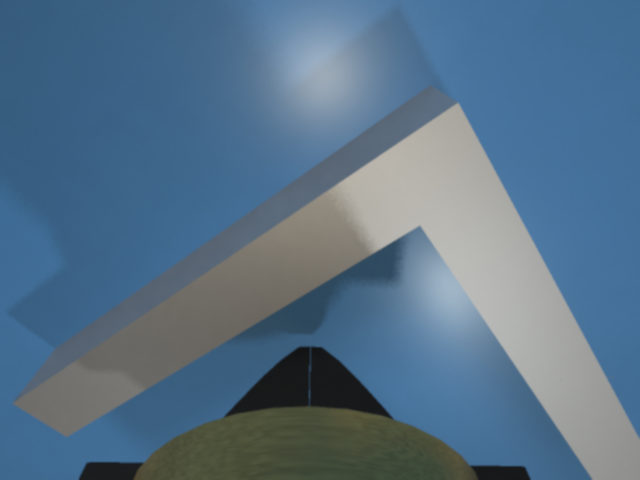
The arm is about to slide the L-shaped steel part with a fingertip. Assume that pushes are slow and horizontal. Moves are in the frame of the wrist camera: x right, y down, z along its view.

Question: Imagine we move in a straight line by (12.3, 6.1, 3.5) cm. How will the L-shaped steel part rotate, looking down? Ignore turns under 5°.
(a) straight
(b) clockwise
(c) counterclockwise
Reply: a

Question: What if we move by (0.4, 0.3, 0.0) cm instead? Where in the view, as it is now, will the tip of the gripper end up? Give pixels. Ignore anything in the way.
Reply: (321, 360)

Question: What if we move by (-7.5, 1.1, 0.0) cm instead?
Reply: (79, 384)
